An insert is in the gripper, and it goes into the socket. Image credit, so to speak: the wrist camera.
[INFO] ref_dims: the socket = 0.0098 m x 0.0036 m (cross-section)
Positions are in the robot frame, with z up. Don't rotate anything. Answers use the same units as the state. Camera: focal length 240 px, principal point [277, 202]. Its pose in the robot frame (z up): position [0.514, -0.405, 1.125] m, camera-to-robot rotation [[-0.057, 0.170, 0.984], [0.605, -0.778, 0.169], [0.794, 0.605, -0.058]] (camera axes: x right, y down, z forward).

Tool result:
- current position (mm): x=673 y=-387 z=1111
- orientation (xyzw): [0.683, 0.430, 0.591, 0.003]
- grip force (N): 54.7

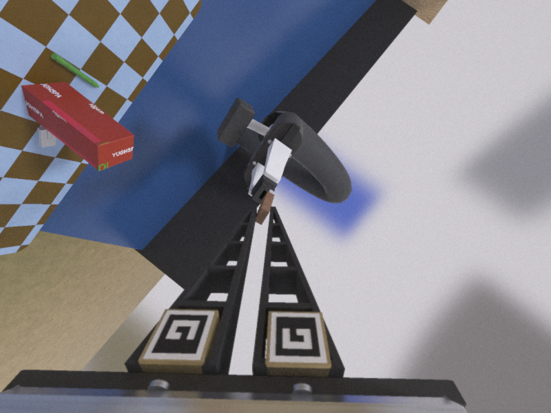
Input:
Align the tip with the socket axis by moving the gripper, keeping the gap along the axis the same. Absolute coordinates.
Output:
x=680 y=-398 z=1111

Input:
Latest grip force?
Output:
54.7 N

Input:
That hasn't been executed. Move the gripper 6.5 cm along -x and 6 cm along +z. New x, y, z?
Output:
x=608 y=-387 z=1171
